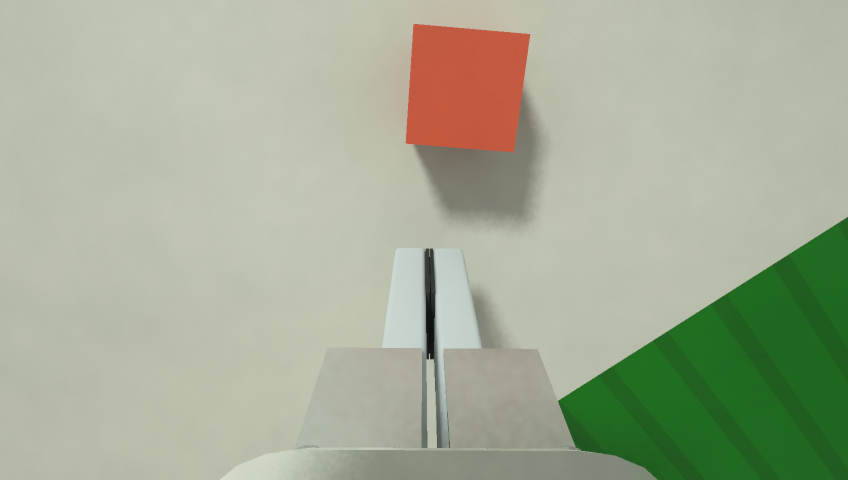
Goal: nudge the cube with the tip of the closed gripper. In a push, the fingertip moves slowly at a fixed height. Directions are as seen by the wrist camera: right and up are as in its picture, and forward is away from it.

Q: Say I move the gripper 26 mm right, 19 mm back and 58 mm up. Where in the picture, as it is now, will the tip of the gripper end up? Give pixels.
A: (514, 91)

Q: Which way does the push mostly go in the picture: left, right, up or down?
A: up

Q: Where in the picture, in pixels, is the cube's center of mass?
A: (461, 91)

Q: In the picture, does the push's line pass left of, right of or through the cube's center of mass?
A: Right of it

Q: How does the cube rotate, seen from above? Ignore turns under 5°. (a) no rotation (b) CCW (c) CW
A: b
